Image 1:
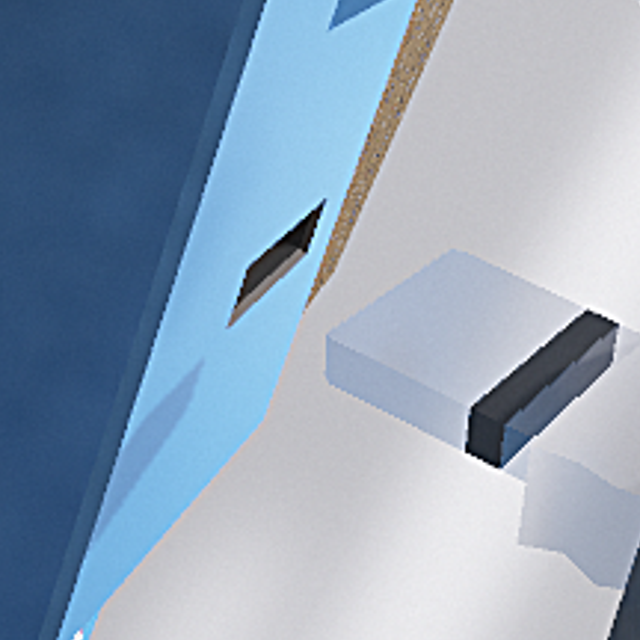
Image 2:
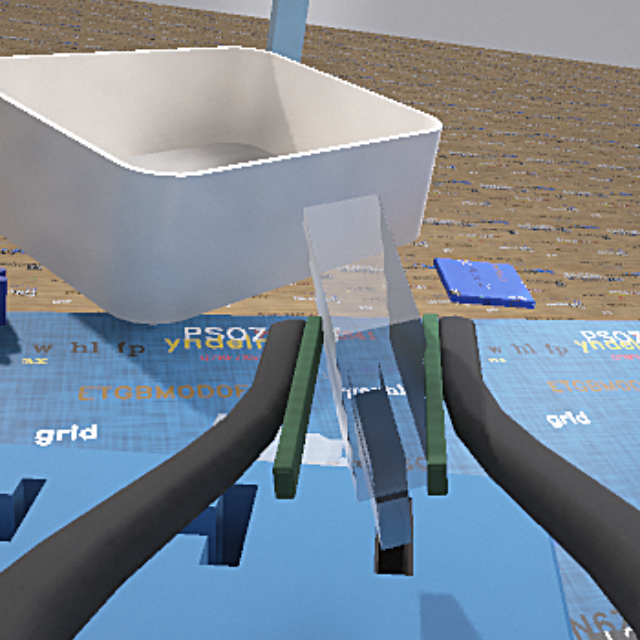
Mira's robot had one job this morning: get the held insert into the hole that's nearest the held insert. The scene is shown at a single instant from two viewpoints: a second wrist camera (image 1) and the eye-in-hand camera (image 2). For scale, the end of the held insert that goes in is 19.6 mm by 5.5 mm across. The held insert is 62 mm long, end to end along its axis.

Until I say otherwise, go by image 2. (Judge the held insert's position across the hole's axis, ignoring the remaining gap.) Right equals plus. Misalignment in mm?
-2 mm
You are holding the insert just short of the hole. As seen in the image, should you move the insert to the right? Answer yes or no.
Yes
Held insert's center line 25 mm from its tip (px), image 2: [375, 419]
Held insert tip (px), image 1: [390, 309]
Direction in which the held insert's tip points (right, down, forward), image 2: [0.03, 0.75, 0.66]
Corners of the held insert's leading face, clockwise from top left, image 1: [326, 333], [450, 249], [446, 289], [324, 376]
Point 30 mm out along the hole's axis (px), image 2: [407, 403]
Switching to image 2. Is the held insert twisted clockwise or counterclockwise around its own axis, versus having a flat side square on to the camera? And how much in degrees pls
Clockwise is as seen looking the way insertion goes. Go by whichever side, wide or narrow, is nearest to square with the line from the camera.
7° counterclockwise
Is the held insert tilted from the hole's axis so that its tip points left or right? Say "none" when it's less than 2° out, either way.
Right
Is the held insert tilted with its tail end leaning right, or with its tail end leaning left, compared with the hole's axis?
Left
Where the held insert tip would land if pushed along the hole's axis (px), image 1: [265, 257]
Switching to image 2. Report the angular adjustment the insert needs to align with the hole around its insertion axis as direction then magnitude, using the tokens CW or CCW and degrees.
CW 15
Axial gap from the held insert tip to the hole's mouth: 13 mm
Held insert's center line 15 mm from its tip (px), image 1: [518, 371]
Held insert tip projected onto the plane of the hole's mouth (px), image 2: [379, 553]
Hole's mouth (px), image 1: [279, 260]
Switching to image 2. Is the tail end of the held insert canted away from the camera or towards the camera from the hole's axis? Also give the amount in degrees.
20° towards
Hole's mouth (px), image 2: [394, 533]
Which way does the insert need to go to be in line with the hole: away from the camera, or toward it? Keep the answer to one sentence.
It needs to go away from the camera.
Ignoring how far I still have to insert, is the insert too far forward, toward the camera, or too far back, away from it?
It's too far forward.
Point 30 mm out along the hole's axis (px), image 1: [554, 375]
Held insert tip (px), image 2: [384, 499]
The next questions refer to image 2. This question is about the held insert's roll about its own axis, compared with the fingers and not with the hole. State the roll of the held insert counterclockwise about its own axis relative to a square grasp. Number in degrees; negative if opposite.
14
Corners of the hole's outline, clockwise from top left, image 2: [381, 497], [408, 499], [408, 572], [377, 570]
